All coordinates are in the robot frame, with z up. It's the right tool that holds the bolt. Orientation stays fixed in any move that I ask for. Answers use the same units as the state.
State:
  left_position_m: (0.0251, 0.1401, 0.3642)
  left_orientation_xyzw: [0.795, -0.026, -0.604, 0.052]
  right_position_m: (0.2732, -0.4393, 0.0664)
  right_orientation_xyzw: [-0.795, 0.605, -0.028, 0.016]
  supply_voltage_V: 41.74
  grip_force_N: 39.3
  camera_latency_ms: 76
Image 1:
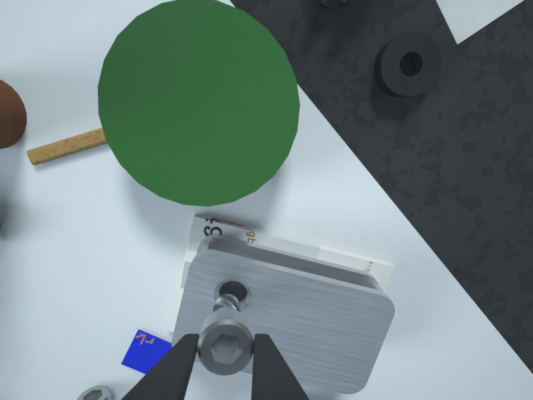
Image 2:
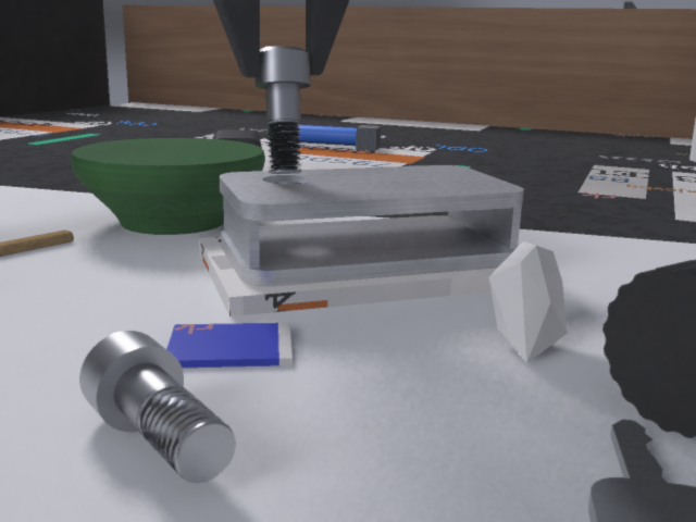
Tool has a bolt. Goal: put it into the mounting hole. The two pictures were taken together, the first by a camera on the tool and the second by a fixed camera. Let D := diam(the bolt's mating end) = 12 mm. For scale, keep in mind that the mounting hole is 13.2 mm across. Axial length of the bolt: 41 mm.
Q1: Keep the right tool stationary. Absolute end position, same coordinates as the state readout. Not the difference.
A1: (0.2732, -0.4393, 0.0664)
